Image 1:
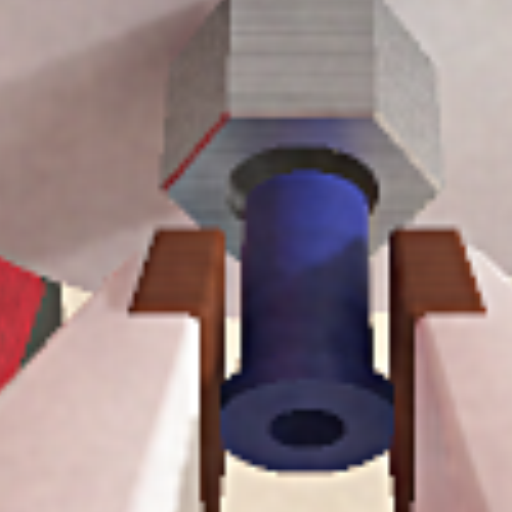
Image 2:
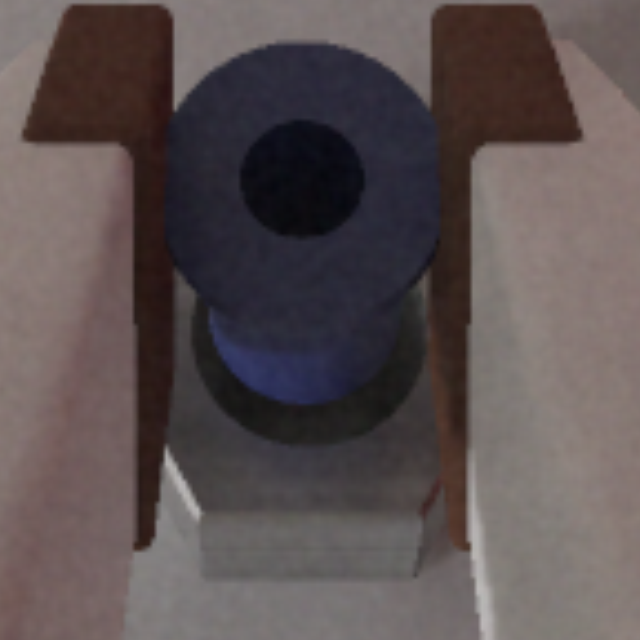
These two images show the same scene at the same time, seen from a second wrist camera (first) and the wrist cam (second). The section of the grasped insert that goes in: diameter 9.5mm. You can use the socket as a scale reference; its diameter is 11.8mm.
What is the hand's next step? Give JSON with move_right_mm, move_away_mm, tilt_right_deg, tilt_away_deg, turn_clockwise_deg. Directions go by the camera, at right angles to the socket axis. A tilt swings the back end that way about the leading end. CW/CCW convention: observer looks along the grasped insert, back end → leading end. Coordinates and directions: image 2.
{"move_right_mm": 0.2, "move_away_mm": -0.7, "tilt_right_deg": 0, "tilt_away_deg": 0, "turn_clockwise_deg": 0}
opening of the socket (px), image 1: (302, 193)
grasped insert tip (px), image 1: (305, 210)
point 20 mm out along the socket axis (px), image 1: (301, 428)
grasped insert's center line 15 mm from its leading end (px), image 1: (306, 382)
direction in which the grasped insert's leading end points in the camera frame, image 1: [-0.01, -0.74, 0.67]
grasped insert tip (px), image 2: (305, 308)
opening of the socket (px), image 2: (309, 328)
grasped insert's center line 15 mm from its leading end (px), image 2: (302, 206)
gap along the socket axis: 1.1 mm
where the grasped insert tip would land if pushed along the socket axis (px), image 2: (305, 314)
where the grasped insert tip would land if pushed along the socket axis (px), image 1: (305, 198)
